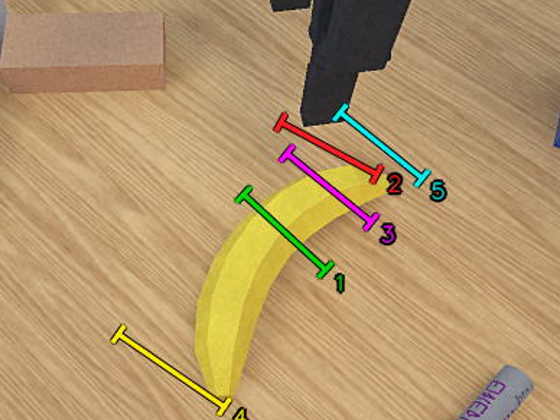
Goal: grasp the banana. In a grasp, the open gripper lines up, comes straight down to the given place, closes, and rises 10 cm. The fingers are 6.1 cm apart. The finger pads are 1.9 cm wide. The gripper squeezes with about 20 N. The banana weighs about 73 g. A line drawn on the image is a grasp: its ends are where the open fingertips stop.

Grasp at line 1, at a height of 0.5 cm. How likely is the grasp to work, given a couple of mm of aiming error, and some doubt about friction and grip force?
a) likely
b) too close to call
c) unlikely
a
